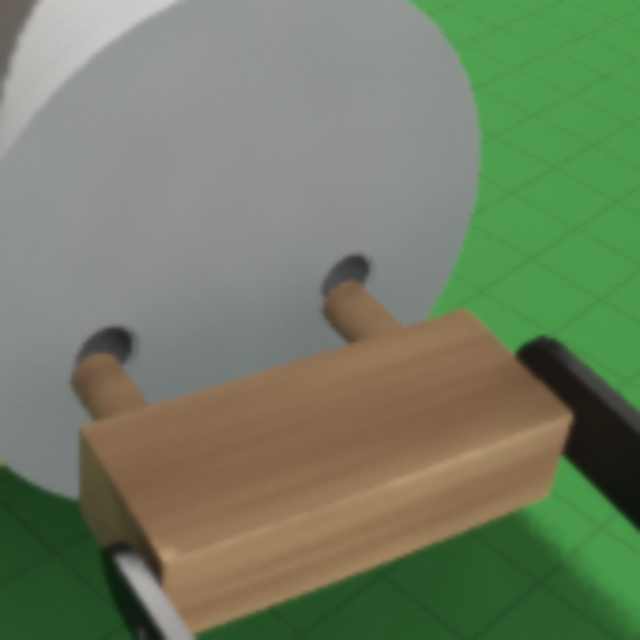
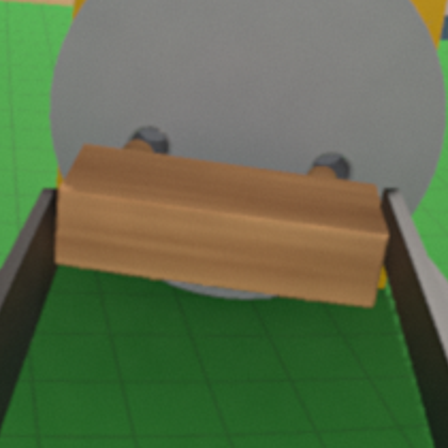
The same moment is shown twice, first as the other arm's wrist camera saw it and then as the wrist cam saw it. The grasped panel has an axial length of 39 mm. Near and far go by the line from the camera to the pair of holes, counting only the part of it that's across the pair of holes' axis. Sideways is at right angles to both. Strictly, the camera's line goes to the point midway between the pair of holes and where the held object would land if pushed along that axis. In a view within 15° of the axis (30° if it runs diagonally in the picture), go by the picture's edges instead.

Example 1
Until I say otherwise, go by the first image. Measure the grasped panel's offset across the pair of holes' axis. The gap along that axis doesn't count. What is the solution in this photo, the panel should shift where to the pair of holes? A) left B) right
B
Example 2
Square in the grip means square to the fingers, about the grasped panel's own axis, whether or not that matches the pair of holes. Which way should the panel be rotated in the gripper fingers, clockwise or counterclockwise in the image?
Counterclockwise
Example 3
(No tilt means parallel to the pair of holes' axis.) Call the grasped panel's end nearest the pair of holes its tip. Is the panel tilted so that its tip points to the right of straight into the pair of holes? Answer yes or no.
yes
